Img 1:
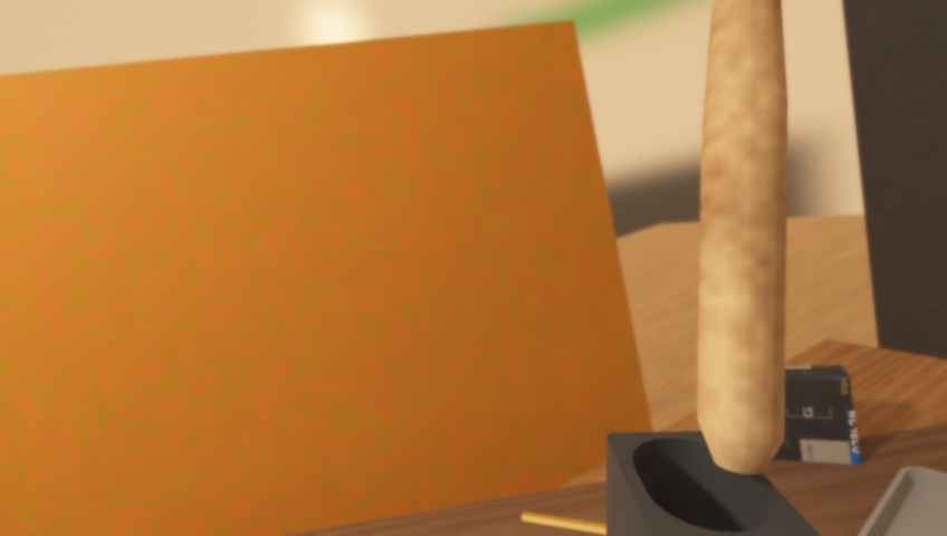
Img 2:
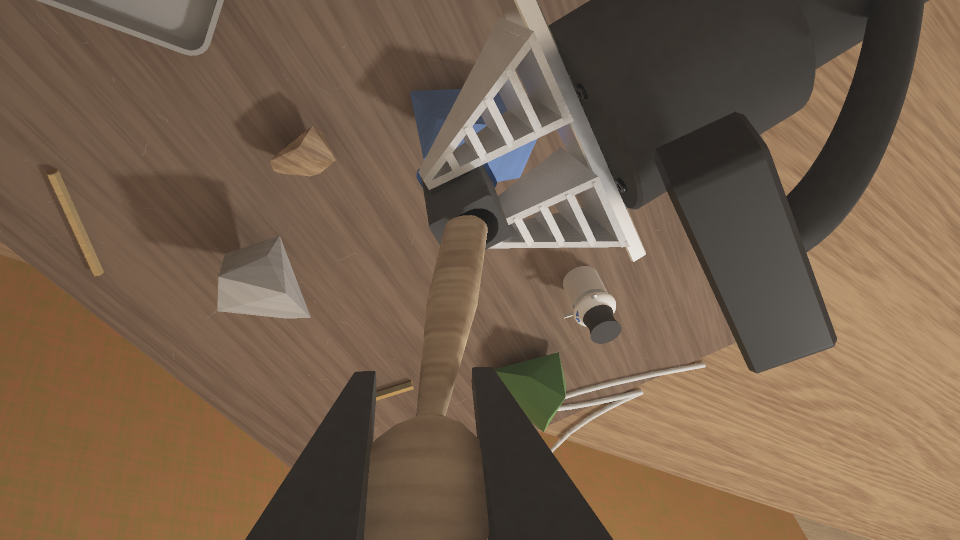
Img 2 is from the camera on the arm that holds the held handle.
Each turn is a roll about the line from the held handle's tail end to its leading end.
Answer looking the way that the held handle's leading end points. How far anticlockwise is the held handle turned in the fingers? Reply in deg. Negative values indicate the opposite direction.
7.9
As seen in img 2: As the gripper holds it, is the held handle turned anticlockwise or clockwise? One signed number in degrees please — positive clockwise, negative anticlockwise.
-7.9
